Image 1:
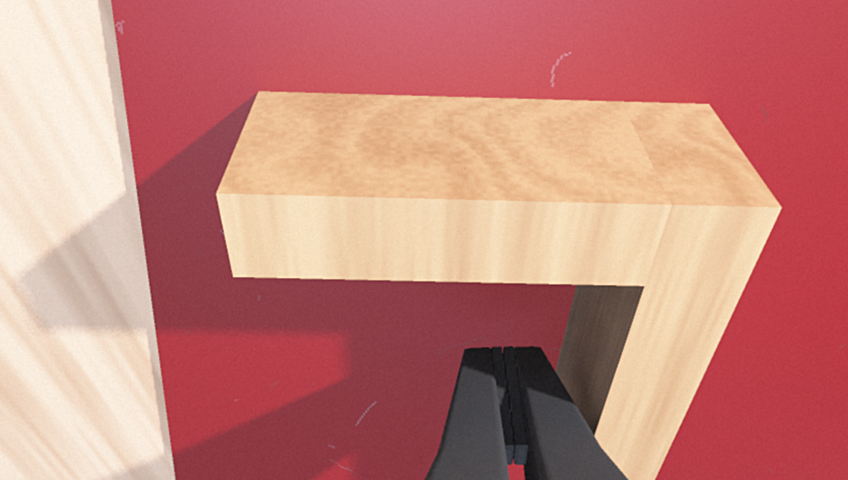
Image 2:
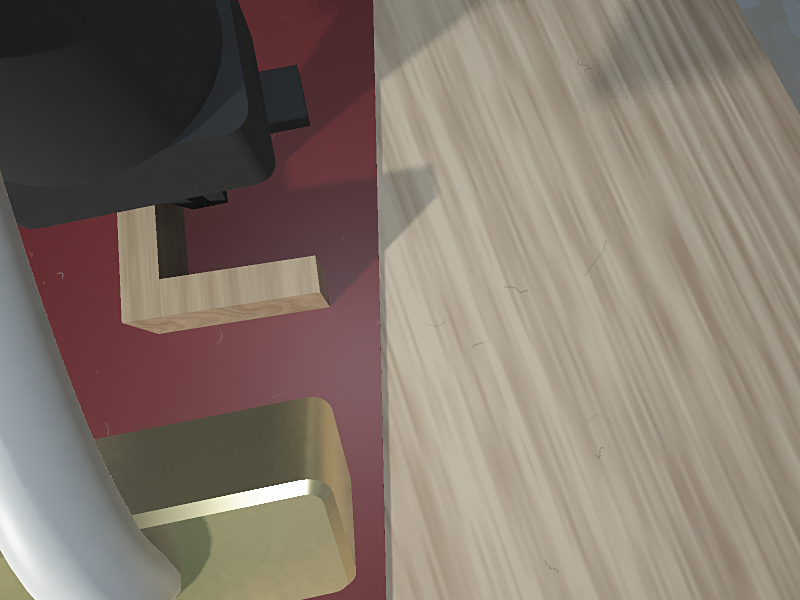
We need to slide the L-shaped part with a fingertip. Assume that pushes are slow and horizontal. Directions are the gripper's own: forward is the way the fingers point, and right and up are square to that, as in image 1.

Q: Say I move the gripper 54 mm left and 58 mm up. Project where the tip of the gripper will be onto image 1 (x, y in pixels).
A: (141, 94)

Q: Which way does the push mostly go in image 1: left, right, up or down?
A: left

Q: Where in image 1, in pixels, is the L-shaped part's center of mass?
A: (555, 264)

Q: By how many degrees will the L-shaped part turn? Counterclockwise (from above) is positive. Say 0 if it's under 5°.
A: -16
